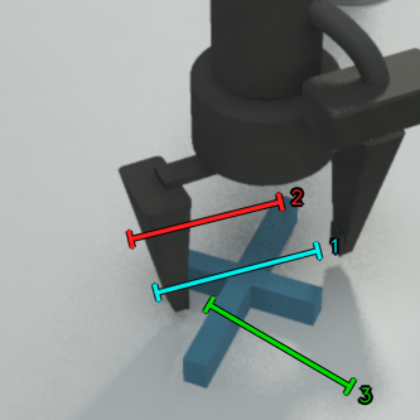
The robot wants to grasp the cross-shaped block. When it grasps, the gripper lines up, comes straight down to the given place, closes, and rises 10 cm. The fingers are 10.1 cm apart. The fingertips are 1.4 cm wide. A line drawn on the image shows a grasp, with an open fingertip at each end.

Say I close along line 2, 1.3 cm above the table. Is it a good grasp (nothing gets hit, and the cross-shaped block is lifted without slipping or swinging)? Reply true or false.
false
